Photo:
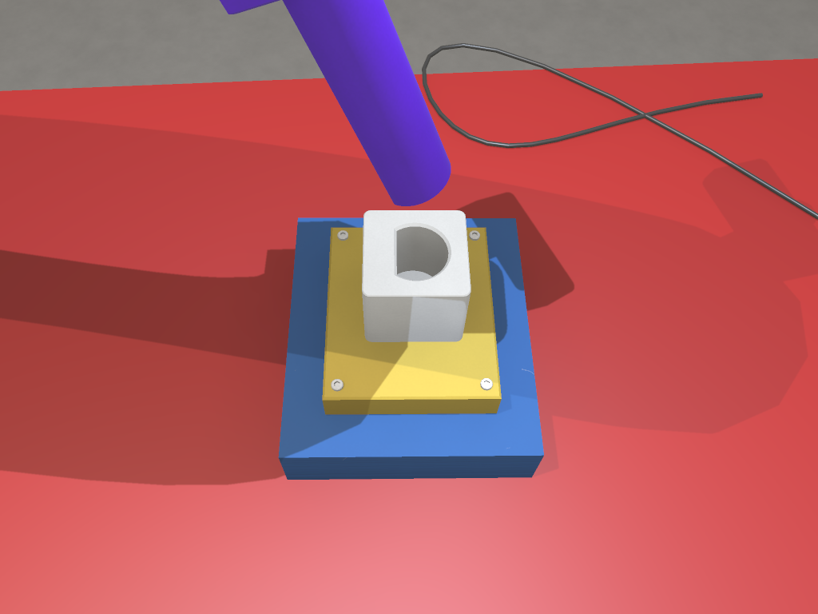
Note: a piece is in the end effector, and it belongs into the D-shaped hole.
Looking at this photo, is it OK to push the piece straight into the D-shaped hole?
No. Swing the piece's back end 20° to the right, pivoting on its bottom. Shift the piece 1.1 mm to the right and 1.2 mm toward the viewer. Then push it straight in.
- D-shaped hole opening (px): (415, 251)
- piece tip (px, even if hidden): (416, 178)
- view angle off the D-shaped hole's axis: 36°
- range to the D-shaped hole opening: 26.0 cm
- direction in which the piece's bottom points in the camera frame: [0.32, 0.49, 0.81]
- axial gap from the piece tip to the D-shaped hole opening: 38.3 mm
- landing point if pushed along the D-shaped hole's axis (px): (412, 248)
